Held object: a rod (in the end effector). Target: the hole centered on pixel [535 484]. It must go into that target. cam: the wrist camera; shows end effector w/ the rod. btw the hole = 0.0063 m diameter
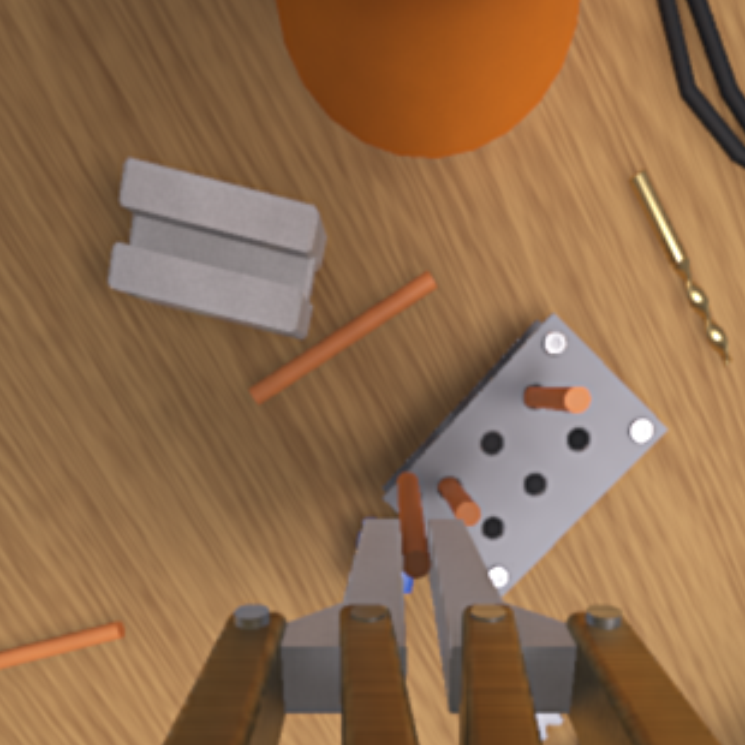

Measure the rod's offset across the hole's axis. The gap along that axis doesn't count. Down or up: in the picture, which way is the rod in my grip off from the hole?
up

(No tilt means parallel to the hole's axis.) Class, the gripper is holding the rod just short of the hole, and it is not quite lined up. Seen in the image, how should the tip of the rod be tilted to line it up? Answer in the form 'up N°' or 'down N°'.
down 7°

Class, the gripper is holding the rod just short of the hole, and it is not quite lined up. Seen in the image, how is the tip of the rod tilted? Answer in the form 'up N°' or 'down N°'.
up 7°
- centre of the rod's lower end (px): (407, 481)
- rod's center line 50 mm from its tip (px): (414, 545)
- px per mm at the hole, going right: 3.6
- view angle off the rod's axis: 14°
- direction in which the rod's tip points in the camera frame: [0.00, -0.35, 0.94]
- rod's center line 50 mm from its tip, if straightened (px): (418, 515)
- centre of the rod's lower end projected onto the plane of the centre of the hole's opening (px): (406, 478)
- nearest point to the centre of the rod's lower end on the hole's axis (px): (541, 488)
